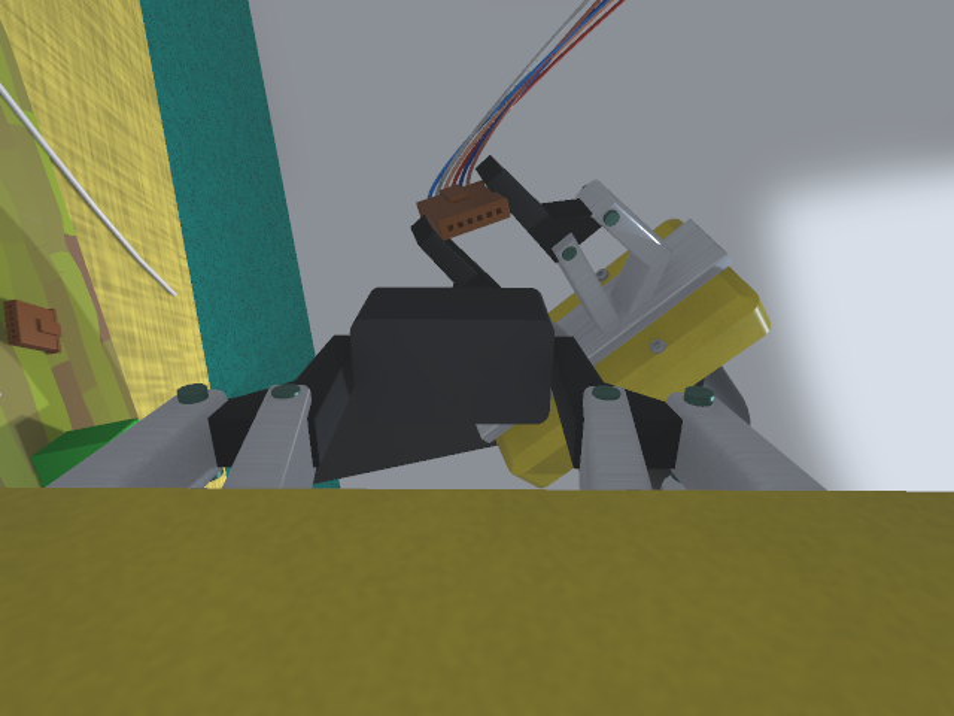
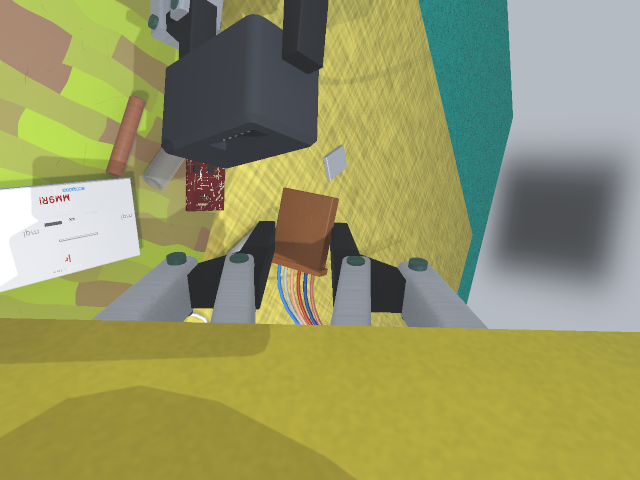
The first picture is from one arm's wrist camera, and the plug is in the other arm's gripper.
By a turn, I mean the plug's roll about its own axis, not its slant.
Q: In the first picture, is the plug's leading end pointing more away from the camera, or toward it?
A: toward
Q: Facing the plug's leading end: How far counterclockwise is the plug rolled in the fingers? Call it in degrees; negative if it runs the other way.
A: -26
